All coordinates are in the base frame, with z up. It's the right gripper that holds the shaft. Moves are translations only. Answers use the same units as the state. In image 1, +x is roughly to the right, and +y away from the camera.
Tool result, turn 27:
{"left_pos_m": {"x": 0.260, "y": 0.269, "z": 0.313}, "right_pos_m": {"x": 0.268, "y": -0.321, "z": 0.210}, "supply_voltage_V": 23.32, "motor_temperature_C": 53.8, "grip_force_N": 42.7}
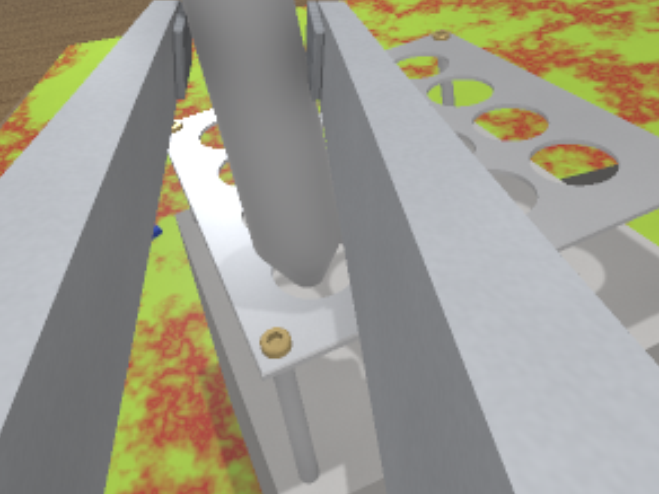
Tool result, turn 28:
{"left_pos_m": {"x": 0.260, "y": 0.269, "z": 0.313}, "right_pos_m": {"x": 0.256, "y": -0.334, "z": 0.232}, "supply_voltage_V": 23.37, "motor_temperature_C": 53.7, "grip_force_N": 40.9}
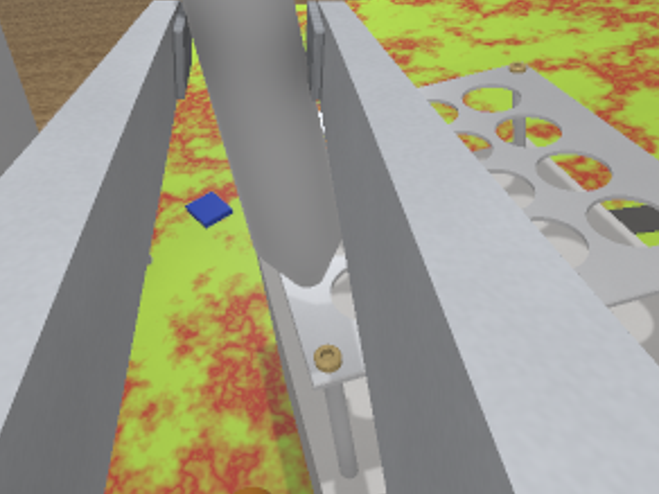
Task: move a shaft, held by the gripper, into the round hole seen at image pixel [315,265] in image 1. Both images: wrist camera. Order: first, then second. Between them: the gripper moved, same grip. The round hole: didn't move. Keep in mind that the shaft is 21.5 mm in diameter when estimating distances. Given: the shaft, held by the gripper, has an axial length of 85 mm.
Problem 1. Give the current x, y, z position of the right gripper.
{"x": 0.256, "y": -0.334, "z": 0.232}
